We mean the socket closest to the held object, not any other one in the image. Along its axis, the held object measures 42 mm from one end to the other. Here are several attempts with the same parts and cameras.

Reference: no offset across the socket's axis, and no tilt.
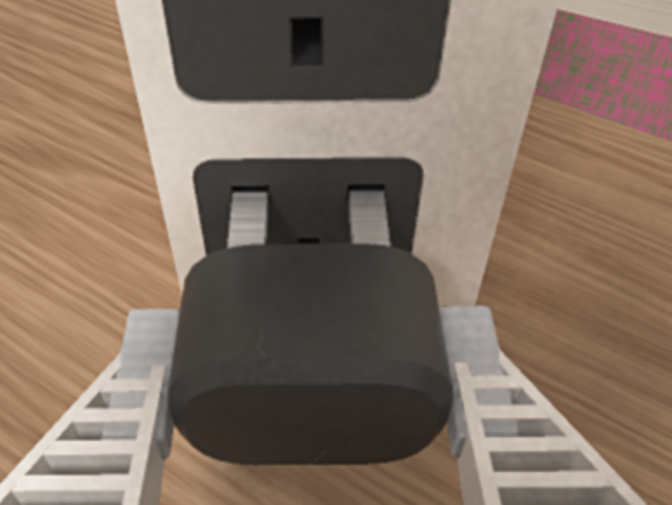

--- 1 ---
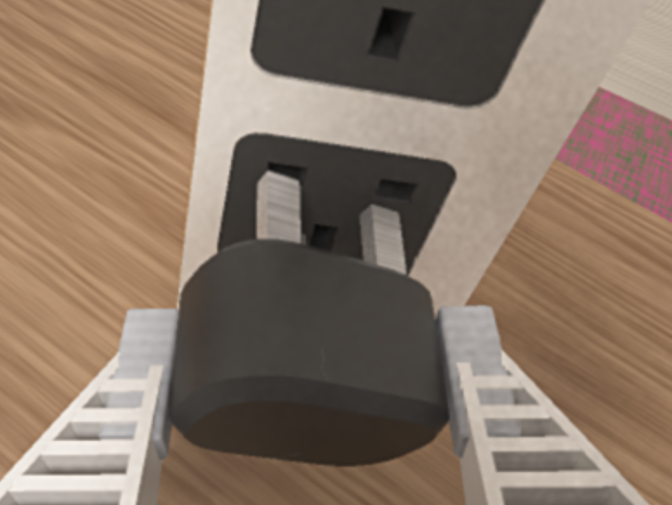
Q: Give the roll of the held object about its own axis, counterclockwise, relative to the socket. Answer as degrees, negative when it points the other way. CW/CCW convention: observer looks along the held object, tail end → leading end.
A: -17.7
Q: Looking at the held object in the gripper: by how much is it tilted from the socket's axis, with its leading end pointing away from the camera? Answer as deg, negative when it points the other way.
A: -9.2
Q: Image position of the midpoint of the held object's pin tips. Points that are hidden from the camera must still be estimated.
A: (305, 222)
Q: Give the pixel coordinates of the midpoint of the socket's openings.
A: (330, 216)

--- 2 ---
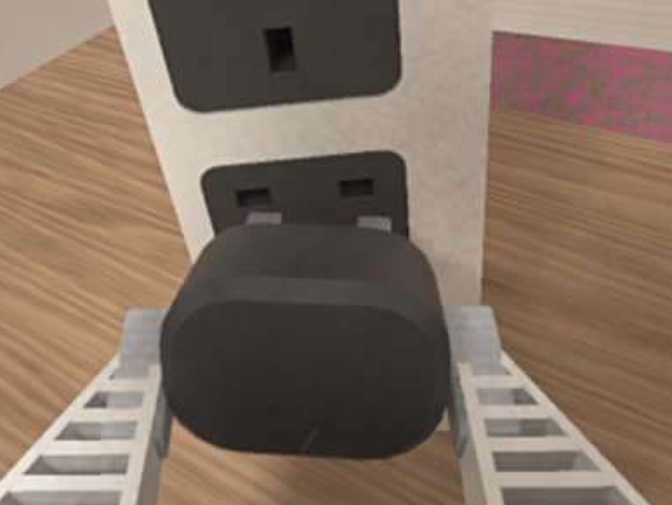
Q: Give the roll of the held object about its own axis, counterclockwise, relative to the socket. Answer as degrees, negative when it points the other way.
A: -6.9
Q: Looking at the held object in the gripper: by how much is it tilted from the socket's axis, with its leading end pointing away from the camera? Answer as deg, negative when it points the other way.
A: 19.5
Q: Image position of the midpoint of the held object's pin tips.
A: (318, 265)
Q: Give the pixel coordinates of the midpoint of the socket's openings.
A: (310, 227)

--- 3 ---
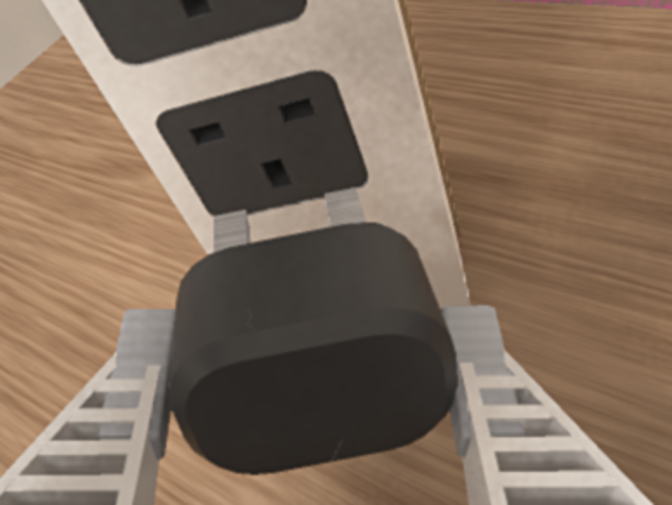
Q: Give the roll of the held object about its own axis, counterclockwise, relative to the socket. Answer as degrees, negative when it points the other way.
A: -8.7
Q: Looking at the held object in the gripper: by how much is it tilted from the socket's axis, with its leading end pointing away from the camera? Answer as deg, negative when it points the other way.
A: 12.2
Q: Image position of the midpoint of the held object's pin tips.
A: (295, 246)
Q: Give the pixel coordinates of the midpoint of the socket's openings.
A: (266, 152)

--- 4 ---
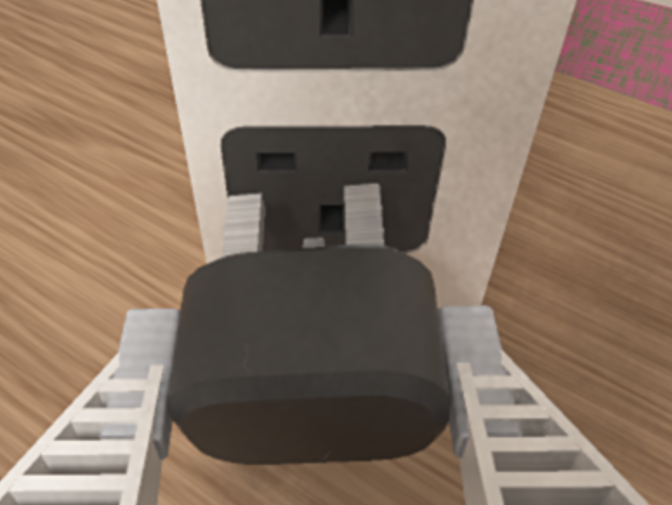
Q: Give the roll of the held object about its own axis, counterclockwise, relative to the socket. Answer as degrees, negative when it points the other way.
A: 7.6
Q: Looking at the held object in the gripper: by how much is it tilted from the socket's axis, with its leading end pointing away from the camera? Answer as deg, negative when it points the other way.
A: -3.0
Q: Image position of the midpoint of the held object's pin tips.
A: (310, 226)
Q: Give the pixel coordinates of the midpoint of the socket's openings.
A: (331, 196)

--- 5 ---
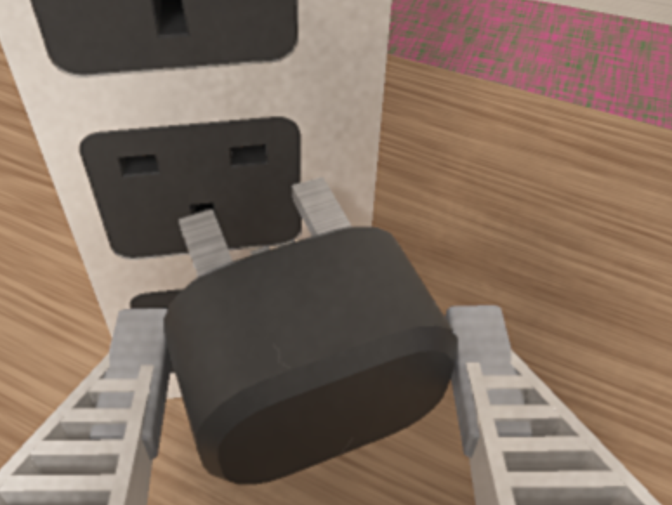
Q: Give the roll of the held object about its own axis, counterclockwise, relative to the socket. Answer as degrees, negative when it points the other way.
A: 1.9
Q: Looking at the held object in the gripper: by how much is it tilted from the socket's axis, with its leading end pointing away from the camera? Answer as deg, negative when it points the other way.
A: -0.1
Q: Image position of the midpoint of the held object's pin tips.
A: (257, 235)
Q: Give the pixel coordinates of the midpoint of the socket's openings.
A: (200, 194)

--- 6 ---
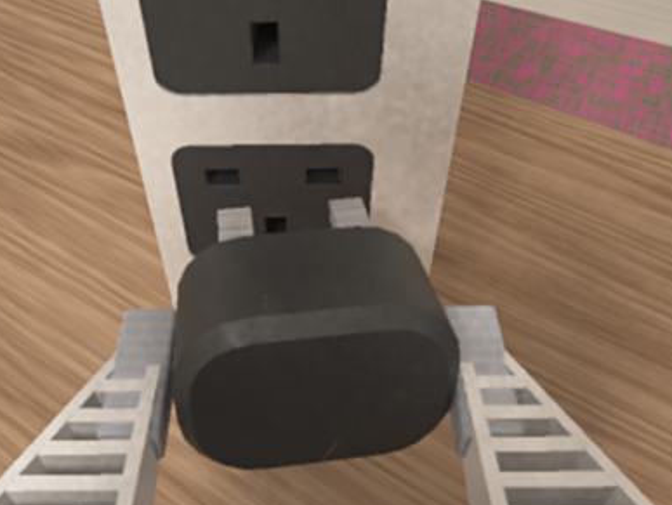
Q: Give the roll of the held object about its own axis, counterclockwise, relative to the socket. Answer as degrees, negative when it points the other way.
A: 0.0
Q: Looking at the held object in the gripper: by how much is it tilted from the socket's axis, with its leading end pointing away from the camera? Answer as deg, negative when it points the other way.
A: 15.2
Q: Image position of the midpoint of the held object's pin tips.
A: (291, 250)
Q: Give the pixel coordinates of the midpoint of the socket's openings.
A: (275, 208)

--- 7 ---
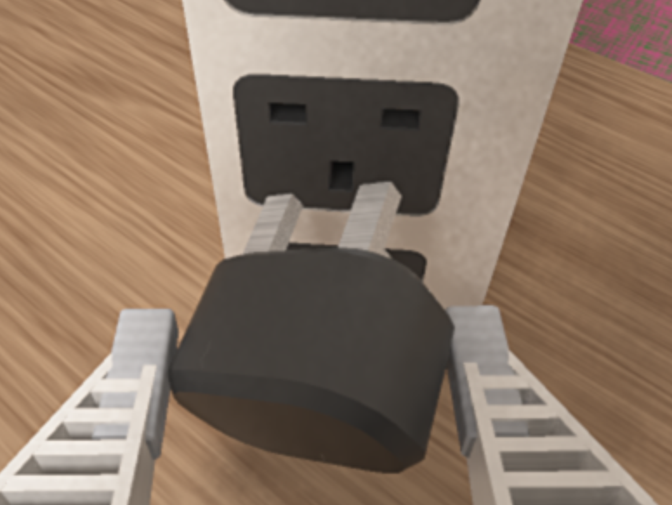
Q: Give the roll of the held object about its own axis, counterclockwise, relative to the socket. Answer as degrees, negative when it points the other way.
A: 31.8
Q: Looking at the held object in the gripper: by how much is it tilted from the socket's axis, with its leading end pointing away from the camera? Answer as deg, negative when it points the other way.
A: -8.4
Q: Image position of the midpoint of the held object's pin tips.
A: (356, 223)
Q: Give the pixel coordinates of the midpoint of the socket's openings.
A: (342, 151)
